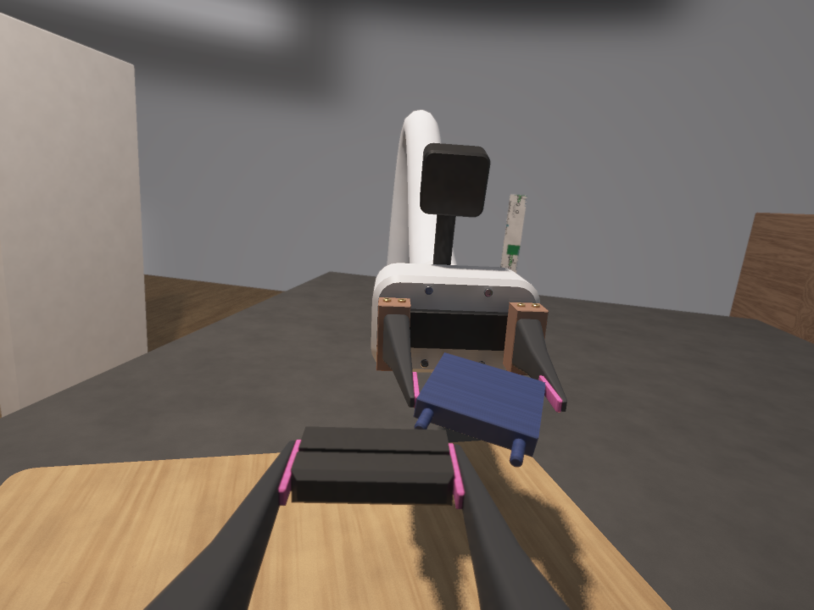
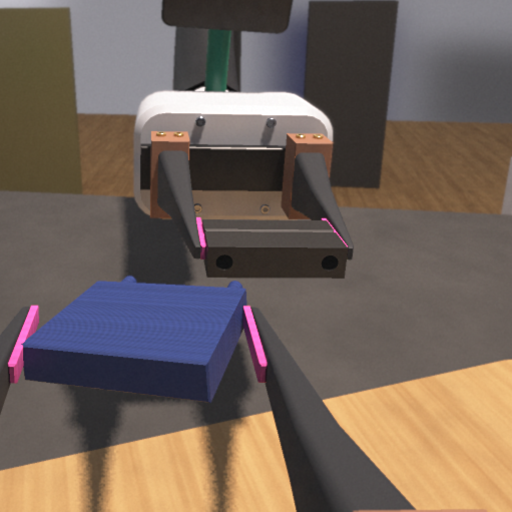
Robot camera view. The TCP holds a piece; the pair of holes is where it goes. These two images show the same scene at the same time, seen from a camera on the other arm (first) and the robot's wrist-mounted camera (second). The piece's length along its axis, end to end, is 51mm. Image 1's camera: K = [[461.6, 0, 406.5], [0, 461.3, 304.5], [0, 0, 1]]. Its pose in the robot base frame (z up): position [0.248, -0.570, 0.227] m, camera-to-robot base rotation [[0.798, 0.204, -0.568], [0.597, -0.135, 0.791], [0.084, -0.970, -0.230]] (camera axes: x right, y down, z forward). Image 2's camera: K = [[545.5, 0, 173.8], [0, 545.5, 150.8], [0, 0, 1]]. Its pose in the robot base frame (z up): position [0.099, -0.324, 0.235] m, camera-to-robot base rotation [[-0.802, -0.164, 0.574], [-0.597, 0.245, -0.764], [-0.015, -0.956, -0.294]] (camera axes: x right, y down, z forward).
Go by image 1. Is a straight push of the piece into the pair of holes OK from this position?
Not yet. Tilt the piece's tail end 21° left and 3° farther from the camera, pivoting on its leading end. Turn it 7° clockwise, as seen from its tail end. Shift the piece 29.2 mm left and 8.6 mm closer to the camera. Then push it straight in.
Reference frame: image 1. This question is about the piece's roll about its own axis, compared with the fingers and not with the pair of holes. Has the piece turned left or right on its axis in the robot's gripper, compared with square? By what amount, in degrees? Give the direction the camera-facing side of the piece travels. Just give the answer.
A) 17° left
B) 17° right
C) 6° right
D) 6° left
C
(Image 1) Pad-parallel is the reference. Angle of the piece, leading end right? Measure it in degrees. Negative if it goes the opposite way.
-21
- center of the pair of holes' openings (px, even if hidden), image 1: (375, 443)
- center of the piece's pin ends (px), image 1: (466, 445)
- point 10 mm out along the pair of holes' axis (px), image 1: (376, 426)
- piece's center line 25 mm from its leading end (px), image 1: (480, 406)
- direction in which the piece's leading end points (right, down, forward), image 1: [-0.33, 0.33, -0.89]
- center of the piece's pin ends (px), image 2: (181, 284)
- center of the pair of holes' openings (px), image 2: (277, 262)
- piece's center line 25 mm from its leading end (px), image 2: (152, 320)
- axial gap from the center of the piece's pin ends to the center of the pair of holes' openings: 6.4 mm
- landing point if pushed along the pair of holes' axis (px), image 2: (180, 274)
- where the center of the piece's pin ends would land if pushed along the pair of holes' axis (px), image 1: (469, 456)
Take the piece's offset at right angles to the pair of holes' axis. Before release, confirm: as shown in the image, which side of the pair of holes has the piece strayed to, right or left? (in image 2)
Left
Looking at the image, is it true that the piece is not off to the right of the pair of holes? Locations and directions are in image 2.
Yes
